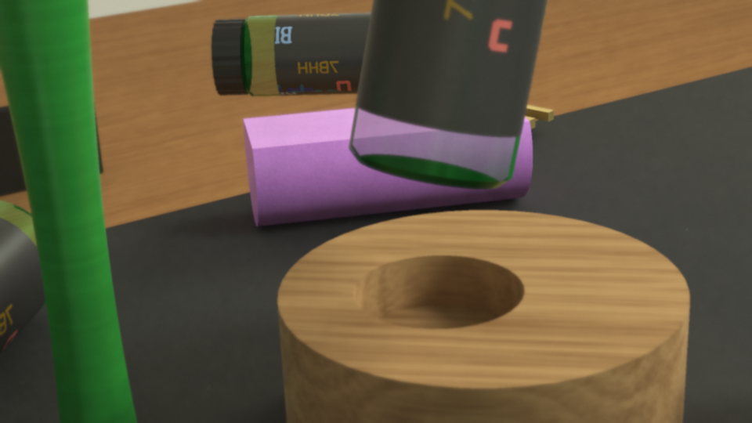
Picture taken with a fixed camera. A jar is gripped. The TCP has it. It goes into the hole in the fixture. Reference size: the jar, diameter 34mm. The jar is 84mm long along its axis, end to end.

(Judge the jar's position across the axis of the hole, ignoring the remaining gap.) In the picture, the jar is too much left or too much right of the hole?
Too much left
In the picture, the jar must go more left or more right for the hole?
More right
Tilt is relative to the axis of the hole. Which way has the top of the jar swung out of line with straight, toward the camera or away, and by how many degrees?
Away from the camera, 10°
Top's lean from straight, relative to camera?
10° away from the camera.
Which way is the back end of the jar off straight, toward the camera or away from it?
Away from the camera, by 10°.
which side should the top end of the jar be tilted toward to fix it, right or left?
left
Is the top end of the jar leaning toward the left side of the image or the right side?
Right side
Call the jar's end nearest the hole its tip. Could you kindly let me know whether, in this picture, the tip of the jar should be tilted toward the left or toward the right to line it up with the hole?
The tip should be tilted toward the right.
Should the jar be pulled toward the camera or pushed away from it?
pulled
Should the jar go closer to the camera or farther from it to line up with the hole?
Closer
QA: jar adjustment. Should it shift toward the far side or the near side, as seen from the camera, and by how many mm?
Near side, 1.8 mm
